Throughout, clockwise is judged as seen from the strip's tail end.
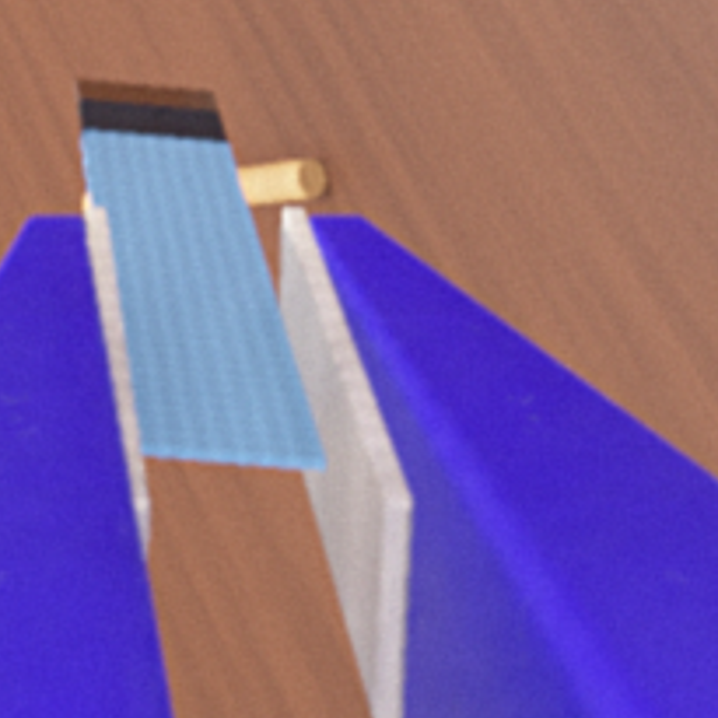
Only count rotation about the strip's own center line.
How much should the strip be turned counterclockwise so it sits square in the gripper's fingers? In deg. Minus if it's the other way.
6

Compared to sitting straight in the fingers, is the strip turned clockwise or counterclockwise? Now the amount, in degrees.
Clockwise, 6°
